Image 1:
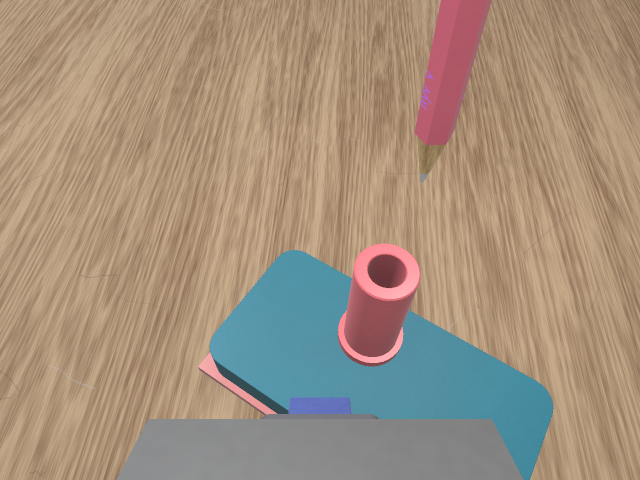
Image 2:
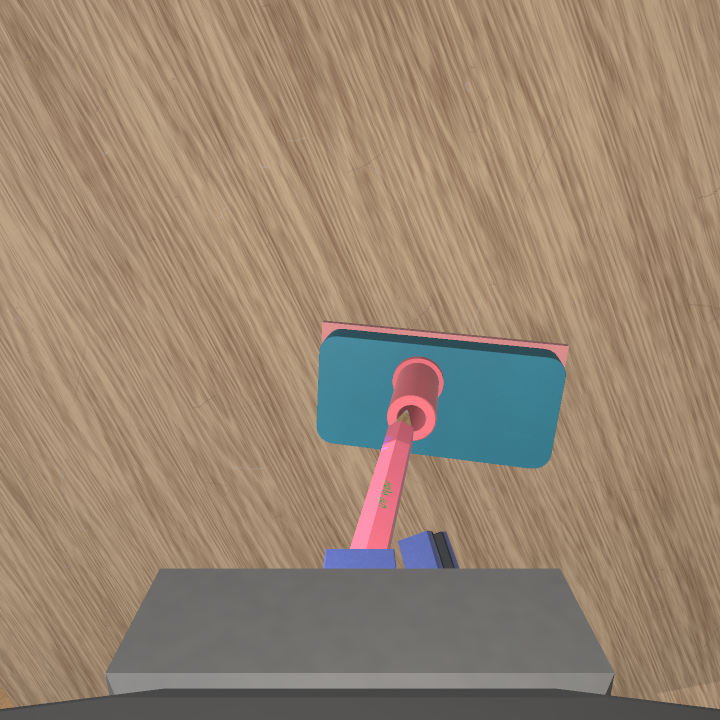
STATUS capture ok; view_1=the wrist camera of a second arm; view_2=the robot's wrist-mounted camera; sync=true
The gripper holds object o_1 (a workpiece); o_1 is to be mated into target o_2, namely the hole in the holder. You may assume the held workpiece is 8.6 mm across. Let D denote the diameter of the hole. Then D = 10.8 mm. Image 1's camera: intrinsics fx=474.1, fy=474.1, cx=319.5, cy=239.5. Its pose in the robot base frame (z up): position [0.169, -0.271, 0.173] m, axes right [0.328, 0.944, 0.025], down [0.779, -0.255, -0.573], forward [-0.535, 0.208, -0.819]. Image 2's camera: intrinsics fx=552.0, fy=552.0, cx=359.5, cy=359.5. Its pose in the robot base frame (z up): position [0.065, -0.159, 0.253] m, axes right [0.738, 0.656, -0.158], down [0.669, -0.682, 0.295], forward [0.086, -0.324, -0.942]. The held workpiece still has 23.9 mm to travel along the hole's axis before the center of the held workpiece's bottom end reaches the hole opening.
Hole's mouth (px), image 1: (387, 270)
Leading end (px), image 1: (421, 181)
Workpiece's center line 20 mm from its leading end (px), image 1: (437, 119)
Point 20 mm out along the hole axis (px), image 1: (399, 227)
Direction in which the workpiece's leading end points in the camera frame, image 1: [0.01, 0.56, 0.83]
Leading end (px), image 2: (406, 411)
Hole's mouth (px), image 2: (411, 418)
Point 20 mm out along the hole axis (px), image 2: (407, 442)
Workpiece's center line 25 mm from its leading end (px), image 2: (397, 447)
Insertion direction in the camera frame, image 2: [0.16, -0.30, 0.94]
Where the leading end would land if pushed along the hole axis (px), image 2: (411, 386)
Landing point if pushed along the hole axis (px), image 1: (405, 237)
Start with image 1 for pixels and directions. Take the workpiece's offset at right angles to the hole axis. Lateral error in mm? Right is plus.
2.2 mm
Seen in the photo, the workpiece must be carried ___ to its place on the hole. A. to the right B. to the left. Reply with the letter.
B
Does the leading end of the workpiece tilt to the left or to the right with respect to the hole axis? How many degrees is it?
Right, 2°
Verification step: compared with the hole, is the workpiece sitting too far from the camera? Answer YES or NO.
YES
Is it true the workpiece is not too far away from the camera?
No
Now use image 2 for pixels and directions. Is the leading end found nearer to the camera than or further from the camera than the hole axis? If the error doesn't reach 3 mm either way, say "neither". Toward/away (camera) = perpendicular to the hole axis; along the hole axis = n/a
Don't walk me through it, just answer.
Nearer
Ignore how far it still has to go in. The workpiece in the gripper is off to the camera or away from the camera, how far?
To the camera, 12.7 mm.
